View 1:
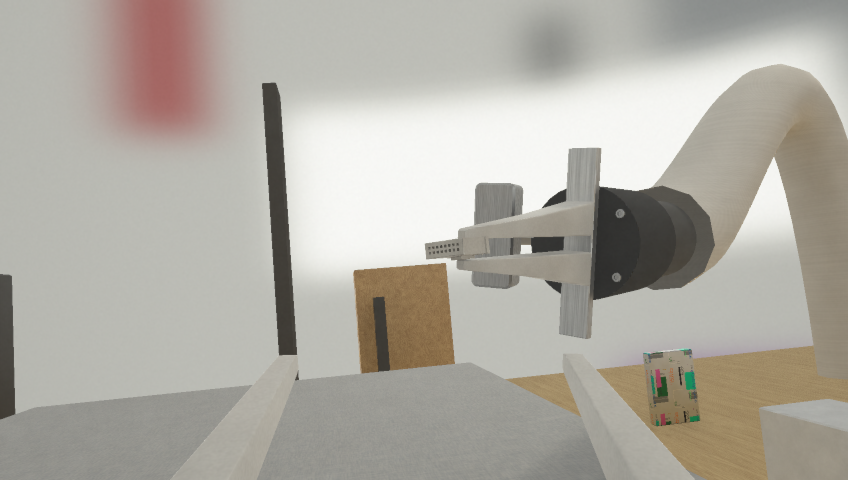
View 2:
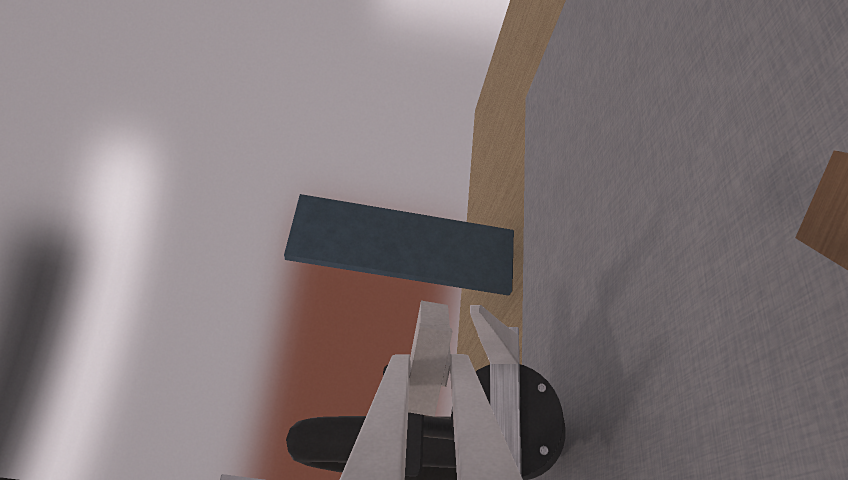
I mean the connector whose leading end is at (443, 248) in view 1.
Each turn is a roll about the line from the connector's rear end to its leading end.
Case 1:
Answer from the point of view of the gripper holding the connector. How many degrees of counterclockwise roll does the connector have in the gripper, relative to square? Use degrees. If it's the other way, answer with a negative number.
-11
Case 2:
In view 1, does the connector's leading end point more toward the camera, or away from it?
toward
